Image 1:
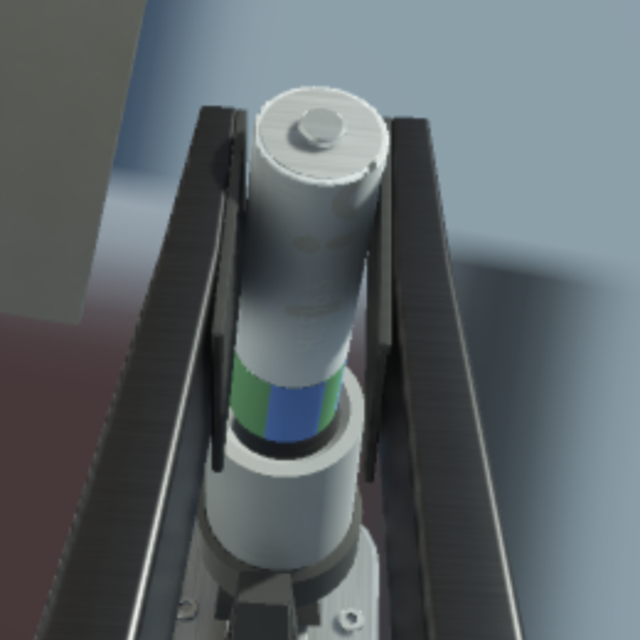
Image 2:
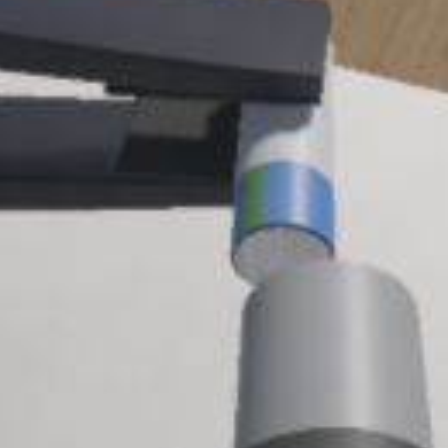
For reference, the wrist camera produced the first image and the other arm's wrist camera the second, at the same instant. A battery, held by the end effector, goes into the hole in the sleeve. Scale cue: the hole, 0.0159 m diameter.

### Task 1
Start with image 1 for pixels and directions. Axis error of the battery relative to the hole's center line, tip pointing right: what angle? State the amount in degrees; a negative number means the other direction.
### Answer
-3

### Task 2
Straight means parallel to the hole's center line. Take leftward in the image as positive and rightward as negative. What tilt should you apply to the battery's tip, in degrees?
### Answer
-3°

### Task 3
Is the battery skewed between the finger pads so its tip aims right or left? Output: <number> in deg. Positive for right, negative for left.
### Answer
-3

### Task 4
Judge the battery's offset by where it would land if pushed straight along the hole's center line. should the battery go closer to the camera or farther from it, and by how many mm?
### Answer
farther from the camera, 6 mm

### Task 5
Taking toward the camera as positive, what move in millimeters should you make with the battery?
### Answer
-6 mm

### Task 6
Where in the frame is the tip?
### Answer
(282, 396)

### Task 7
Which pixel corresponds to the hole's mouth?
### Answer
(284, 406)

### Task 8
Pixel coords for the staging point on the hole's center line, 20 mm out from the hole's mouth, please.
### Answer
(288, 320)

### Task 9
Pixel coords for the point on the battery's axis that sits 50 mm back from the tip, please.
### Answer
(321, 132)

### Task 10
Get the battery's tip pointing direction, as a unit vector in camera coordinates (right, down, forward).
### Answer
[-0.06, 0.66, 0.75]

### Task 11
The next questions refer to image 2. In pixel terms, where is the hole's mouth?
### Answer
(330, 321)

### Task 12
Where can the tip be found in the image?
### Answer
(282, 260)

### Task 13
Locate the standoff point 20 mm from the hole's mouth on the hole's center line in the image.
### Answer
(328, 219)

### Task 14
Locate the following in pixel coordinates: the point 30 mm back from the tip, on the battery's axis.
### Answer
(286, 120)

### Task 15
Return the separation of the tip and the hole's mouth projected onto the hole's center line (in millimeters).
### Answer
12 mm

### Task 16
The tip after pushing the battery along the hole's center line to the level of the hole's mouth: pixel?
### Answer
(281, 322)

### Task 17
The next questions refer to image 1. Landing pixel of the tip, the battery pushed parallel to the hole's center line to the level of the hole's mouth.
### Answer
(280, 444)
